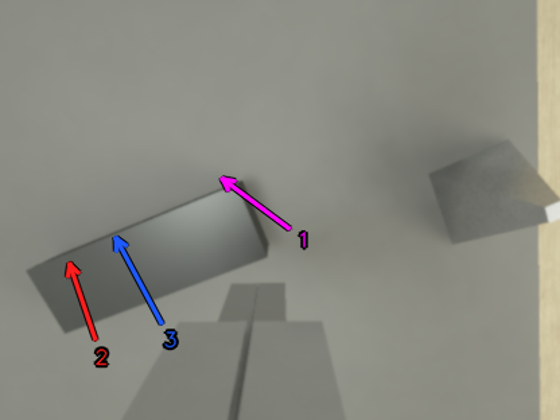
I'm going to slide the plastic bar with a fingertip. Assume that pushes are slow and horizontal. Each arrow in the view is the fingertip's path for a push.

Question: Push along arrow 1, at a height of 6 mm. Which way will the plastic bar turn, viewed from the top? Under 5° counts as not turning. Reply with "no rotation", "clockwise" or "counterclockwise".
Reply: counterclockwise

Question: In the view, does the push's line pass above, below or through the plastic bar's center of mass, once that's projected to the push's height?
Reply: Above it

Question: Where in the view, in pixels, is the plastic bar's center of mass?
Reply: (154, 256)

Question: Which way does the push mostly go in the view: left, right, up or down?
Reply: left

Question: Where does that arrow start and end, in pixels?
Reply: From (288, 228) to (222, 179)
